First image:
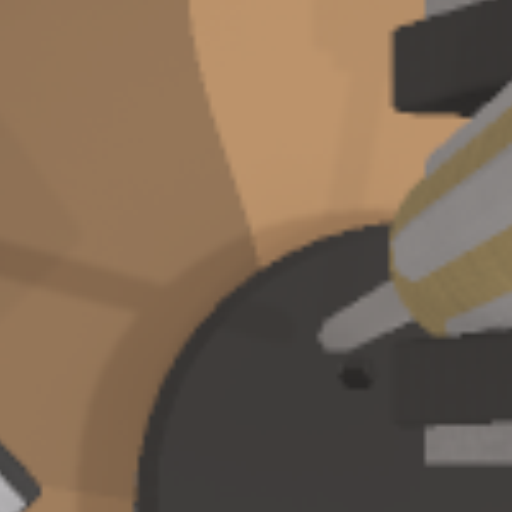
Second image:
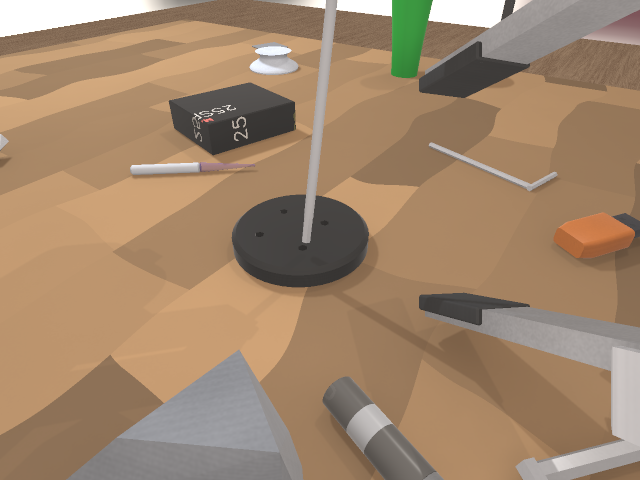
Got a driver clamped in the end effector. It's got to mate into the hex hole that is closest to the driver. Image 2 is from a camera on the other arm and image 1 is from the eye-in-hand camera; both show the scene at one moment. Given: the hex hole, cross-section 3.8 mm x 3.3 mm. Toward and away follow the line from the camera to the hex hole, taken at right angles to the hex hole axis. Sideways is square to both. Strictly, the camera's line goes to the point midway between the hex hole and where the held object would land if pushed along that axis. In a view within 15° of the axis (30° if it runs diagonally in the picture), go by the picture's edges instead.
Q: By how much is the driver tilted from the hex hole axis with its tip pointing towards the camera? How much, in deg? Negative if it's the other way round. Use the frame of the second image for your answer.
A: 12

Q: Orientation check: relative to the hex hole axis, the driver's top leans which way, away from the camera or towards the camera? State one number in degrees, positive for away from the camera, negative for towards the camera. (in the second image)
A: 12

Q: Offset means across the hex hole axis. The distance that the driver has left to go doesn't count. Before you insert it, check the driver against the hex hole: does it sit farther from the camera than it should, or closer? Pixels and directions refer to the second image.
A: Closer

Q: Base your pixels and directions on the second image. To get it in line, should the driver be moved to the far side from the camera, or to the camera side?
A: To the far side from the camera, 3.1 mm.

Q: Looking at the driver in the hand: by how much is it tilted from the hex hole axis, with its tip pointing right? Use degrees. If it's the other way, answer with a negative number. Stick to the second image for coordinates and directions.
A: -7

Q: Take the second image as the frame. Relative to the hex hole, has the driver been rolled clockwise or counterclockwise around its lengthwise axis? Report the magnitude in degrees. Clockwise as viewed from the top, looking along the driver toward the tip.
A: Can't tell exactly from this view: probably between 21° clockwise and 13° counterclockwise. A closer look or another angle would help.

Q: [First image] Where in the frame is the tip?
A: (335, 336)

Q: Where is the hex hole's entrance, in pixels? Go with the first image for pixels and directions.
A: (357, 372)

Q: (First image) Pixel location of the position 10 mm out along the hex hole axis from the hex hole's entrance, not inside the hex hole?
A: (371, 342)

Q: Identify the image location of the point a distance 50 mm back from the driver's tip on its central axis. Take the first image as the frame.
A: (410, 294)

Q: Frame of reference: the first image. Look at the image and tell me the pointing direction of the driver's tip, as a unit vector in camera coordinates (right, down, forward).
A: [0.09, 0.00, 1.00]

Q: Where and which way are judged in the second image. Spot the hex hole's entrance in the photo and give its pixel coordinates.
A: (302, 247)

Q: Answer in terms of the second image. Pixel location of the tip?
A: (305, 241)

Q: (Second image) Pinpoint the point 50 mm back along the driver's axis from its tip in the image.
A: (320, 106)

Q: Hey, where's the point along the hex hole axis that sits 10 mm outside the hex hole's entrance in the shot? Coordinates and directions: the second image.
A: (302, 226)

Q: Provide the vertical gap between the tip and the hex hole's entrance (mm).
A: 5.1 mm

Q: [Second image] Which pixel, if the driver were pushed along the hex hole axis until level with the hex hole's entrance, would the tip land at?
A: (306, 252)

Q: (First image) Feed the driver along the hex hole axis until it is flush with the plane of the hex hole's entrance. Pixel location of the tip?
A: (329, 351)

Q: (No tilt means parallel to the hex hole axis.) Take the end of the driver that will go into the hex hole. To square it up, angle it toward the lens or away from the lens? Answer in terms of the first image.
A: Toward the lens

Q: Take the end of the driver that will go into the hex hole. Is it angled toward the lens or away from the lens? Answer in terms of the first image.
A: Away from the lens
